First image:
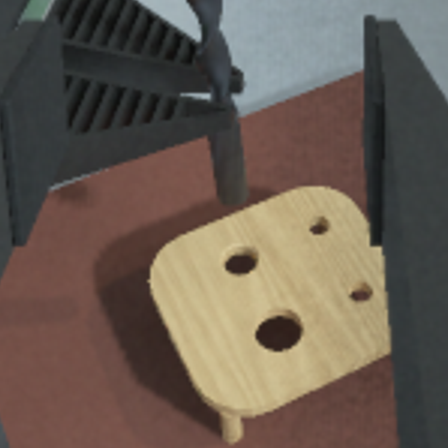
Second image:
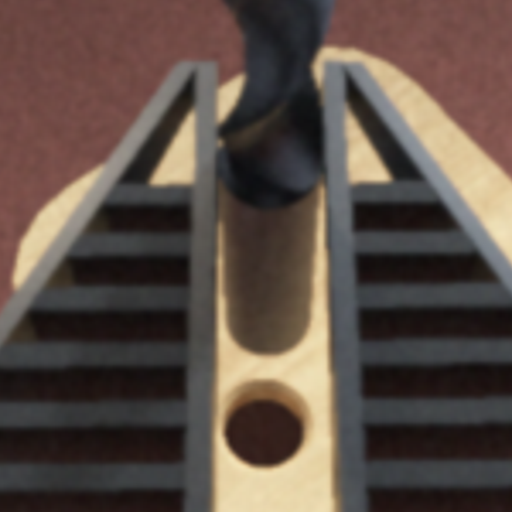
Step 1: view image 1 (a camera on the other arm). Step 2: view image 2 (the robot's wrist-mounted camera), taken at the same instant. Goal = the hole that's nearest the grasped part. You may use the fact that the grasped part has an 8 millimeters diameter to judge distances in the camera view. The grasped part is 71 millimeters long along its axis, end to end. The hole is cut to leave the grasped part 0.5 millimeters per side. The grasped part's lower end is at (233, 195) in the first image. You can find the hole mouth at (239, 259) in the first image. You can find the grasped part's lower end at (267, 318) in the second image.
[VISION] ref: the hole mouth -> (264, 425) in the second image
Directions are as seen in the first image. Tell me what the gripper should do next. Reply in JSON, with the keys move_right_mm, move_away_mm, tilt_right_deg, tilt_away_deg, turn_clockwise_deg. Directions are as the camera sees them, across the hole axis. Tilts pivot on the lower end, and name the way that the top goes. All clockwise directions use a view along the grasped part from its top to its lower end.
{"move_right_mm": 0.2, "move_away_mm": -0.2, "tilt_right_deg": 2, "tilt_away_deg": -1, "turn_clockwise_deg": 0}
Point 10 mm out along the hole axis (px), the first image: (237, 237)
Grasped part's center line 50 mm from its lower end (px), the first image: (212, 54)
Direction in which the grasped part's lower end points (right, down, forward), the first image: [0.04, 0.73, 0.68]
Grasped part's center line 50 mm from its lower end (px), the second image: (271, 28)
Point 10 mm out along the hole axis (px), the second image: (265, 388)
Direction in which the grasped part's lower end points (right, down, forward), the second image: [0.00, 0.54, 0.84]
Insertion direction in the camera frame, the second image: [-0.01, 0.58, 0.81]
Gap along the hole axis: 27.5 mm
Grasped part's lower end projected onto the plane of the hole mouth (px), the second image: (263, 427)
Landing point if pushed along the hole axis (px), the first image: (238, 258)
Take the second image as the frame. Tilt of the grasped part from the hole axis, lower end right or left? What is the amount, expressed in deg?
Right, 1°
